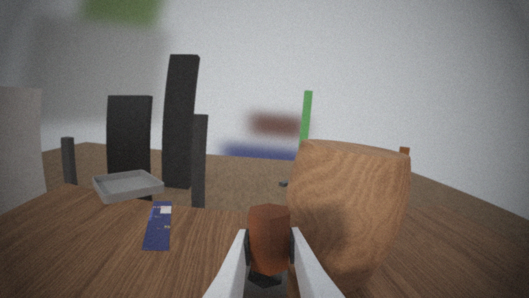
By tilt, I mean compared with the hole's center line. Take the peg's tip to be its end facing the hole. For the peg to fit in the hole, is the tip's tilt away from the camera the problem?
No
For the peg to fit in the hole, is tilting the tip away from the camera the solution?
Yes
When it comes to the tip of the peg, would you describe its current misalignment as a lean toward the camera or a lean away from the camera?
Toward
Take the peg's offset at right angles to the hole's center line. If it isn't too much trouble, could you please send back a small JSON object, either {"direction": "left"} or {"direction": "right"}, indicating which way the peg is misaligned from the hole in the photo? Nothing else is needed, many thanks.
{"direction": "right"}
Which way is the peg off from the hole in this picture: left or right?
right
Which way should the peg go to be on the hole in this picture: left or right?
left
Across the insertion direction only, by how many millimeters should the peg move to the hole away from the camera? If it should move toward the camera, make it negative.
+5.2 mm
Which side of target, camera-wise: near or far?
Near.
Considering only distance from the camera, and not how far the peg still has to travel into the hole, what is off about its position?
It is too close to the camera
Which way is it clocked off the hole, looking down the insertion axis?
Counterclockwise
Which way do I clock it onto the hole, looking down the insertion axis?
Clockwise
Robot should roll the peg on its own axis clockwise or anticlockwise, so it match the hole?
clockwise
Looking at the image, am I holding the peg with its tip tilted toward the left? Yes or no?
No
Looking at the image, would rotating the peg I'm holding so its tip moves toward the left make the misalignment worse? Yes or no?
No
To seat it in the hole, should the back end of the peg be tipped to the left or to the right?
right
